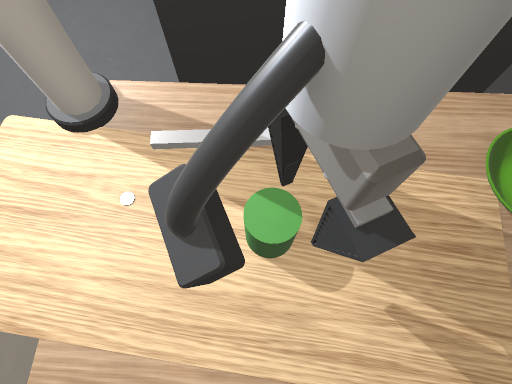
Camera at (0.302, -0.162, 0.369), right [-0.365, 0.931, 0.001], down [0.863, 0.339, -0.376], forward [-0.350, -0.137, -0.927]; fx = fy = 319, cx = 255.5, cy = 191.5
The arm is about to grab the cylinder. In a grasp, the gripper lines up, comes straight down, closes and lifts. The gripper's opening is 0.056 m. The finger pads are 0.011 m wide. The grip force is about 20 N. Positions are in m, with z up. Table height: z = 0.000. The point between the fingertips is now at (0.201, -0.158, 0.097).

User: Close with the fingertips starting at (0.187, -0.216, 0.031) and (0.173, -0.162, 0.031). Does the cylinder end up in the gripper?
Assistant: No
